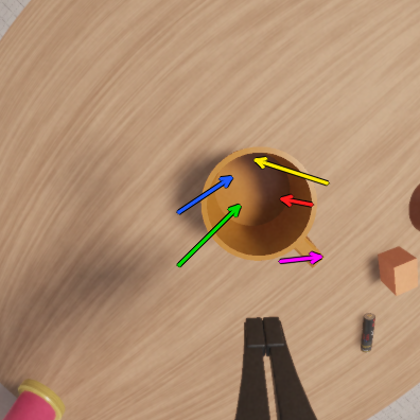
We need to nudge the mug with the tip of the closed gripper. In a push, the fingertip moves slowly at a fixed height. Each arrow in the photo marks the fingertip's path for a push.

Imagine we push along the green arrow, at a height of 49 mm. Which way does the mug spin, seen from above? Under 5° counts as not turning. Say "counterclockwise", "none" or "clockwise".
clockwise
